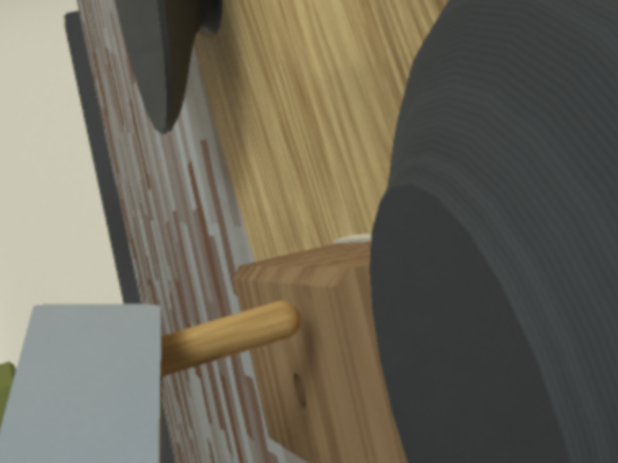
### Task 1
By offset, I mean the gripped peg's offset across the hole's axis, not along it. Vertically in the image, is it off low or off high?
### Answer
High
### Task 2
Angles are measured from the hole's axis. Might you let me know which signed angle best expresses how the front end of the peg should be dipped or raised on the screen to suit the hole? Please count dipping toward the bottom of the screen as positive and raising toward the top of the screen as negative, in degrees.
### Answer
+3°
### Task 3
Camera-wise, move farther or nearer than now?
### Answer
Farther
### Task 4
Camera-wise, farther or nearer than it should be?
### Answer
Nearer
